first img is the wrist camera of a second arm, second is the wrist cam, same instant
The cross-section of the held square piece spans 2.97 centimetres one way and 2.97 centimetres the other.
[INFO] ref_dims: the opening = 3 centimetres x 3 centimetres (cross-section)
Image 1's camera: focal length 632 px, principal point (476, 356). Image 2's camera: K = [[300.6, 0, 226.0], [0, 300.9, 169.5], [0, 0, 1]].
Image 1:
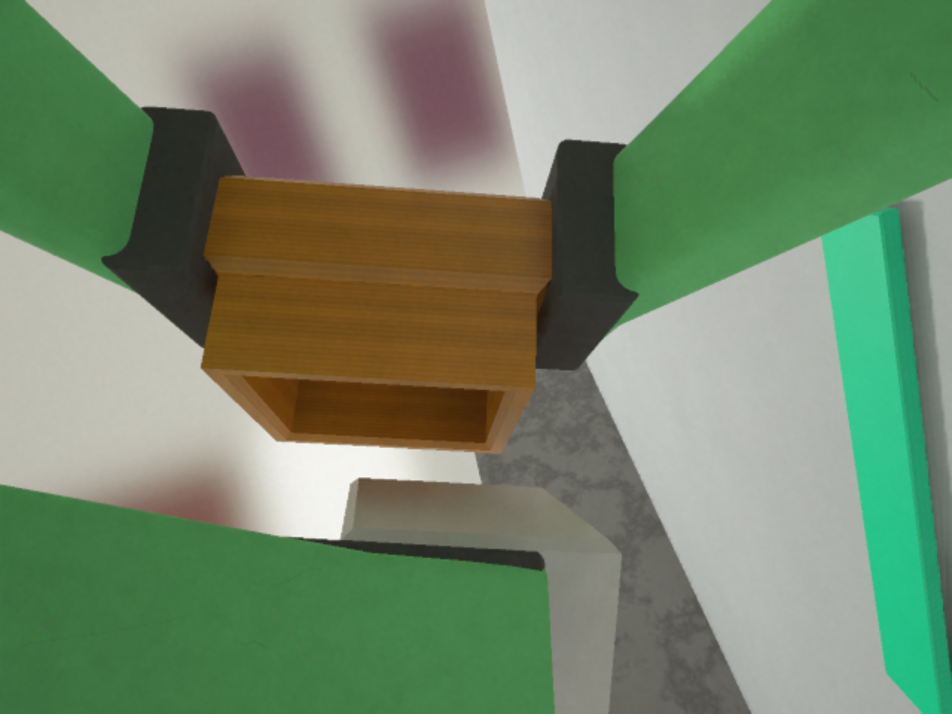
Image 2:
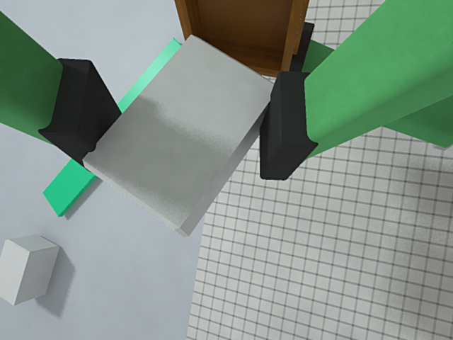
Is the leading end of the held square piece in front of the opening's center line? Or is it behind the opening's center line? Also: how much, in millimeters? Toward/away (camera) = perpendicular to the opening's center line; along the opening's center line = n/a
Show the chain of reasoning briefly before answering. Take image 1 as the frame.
Image 1: tip at (465, 503), opening at (381, 419)
Image 2: tip at (232, 86), opening at (236, 34)
Let g be the gap along the axis, d the offset away from image 1's camera, and s the offset to the right in image 1
s ≈ 11.5 mm
In image 1 it looks 9.7 mm out along the axis: 0.97 g + 0.24 d - 0.02 s = 9.7
In image 2 it looks 3.7 mm across the axis (right is positive): -0.98 d + 0.21 s = 3.7
Solving: g = 10.6 mm, d = -1.3 mm
Answer: in front, 1.3 mm
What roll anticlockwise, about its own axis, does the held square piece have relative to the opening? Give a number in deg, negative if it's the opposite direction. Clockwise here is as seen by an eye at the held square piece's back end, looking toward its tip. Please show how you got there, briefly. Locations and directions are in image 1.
Across its tip, its midline runs from (356, 498) to (569, 509)
Matched to the opening, that would run from (357, 495) to (572, 511)
So it's rolled about 7° clockwise
Answer: -7
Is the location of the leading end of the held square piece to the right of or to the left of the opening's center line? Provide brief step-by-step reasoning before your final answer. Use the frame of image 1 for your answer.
Tip at (465, 503), opening at (381, 419)
Gap along the axis ≈ 10.5 mm
Pushed straight in, it lands at (469, 422)
Its miss has a component of 87.5 px to the right
Scale that way ≈ 7.58 px/mm
Offset = 87.5 / 7.58 = 11.5 mm
Answer: right
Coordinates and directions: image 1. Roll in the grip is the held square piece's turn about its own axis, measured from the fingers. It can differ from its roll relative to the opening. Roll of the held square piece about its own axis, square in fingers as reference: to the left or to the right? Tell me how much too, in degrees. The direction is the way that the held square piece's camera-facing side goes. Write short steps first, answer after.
Across its tip, its midline runs from (356, 498) to (569, 509)
Square in the fingers, that would run from (356, 498) to (569, 508)
So it's rolled about 0°
Answer: 0°
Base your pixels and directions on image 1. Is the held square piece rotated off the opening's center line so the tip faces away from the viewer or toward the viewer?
toward
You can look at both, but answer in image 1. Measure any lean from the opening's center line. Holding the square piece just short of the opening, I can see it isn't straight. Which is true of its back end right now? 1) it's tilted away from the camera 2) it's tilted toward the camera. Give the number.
1
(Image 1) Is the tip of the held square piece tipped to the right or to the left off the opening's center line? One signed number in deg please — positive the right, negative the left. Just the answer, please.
1
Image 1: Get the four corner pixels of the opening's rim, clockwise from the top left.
(234, 377), (507, 393), (485, 449), (290, 438)
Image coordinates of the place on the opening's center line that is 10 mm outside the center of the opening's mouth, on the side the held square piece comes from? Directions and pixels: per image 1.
(374, 496)
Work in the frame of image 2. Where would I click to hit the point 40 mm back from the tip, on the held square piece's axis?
(158, 184)
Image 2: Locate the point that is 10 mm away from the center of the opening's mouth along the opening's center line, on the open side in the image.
(228, 61)
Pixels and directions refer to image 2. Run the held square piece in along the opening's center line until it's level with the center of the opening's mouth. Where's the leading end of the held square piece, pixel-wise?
(240, 60)
